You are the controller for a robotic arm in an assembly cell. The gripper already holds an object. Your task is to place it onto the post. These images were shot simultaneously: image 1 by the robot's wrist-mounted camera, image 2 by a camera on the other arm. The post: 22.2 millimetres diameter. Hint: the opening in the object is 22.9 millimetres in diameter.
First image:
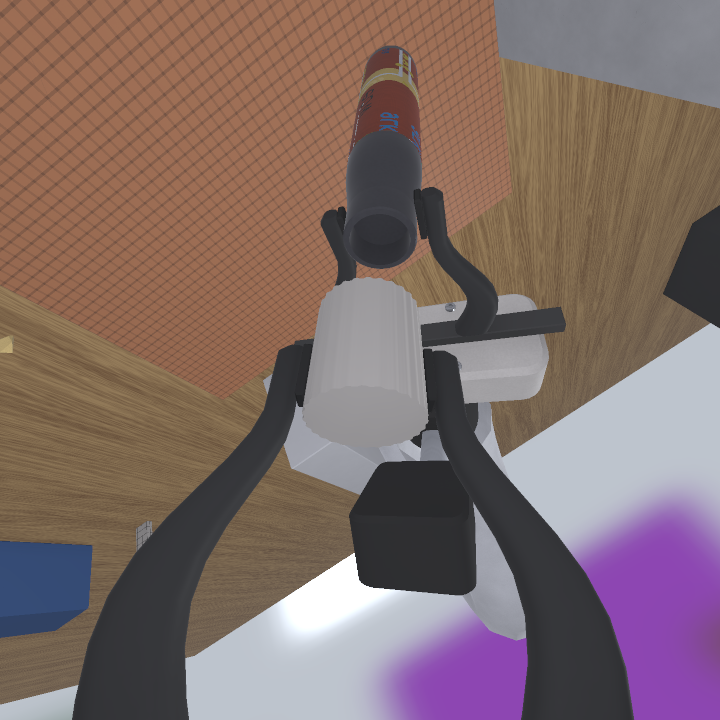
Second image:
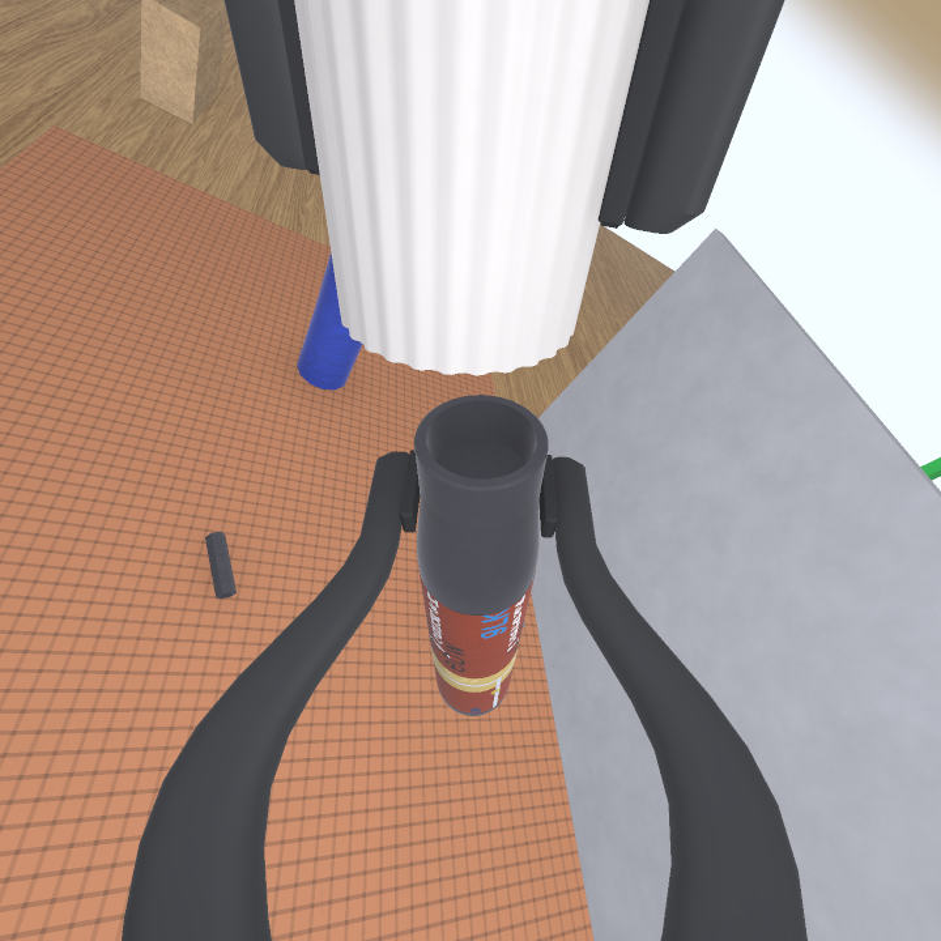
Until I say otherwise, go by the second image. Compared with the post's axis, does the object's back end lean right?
yes

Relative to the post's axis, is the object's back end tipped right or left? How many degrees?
right, 3.1°

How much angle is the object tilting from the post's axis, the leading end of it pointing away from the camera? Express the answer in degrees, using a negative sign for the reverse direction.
-4.0

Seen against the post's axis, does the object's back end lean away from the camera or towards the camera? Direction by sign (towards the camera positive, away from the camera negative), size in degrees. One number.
-4.0

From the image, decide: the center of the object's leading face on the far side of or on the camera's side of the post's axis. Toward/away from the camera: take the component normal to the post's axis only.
camera's side

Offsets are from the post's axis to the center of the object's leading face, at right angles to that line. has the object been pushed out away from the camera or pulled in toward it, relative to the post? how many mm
pulled in toward the camera, 4 mm

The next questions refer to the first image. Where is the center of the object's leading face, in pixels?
x=368, y=317

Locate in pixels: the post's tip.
x=379, y=241

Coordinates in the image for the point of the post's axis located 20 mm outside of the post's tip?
x=376, y=289

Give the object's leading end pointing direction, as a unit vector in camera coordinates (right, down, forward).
[0.03, -0.78, 0.63]

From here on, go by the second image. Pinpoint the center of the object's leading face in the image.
x=459, y=310

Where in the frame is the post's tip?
x=481, y=436

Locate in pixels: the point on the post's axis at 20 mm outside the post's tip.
x=485, y=329

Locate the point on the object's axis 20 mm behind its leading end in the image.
x=469, y=90

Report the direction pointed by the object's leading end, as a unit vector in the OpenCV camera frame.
[-0.07, 0.71, 0.70]

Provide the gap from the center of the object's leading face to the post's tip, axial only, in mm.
25 mm

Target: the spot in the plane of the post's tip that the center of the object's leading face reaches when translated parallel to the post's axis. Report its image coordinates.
x=461, y=456

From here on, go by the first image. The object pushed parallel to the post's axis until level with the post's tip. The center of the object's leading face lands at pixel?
x=373, y=255
